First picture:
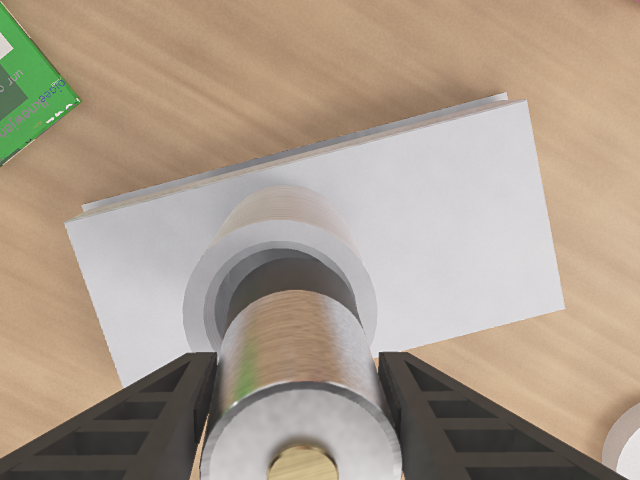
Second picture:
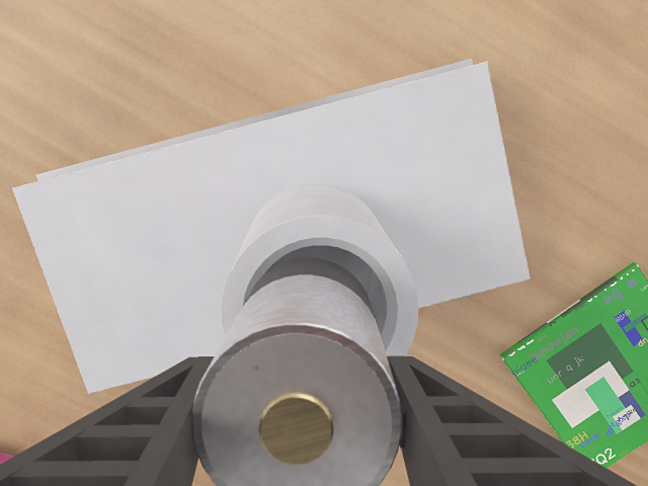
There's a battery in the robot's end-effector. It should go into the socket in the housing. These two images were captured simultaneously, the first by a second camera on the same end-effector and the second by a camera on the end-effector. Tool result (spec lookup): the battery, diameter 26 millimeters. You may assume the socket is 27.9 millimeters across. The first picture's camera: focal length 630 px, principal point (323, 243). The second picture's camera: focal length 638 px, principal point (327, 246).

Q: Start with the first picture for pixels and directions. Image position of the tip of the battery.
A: (292, 317)
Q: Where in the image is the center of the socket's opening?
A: (280, 315)
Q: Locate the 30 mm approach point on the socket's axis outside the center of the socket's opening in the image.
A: (275, 375)
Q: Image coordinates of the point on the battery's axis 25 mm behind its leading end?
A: (296, 377)
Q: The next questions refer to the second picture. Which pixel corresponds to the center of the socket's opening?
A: (320, 313)
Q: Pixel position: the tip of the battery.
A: (308, 321)
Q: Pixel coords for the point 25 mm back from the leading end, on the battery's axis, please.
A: (304, 361)
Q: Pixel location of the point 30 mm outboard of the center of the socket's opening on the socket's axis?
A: (325, 372)
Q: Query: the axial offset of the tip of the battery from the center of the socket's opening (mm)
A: 3.0 mm
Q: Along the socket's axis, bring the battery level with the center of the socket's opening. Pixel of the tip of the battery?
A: (308, 316)
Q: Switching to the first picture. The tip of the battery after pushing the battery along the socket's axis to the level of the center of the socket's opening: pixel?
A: (292, 313)
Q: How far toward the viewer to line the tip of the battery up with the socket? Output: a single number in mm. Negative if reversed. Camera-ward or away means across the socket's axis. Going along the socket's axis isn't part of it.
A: -0.7
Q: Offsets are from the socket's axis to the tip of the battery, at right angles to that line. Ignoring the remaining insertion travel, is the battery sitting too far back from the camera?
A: No.
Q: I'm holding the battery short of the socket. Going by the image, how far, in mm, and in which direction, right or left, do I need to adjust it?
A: 2.4 mm, left
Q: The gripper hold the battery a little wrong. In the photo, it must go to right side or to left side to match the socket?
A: Left side
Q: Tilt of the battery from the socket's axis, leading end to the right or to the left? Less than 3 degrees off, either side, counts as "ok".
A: ok
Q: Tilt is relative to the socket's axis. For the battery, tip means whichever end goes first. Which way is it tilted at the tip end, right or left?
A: left
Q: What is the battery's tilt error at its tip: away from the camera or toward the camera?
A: The tip is off by 4° toward the camera.
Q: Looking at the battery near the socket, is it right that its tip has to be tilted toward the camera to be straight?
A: No
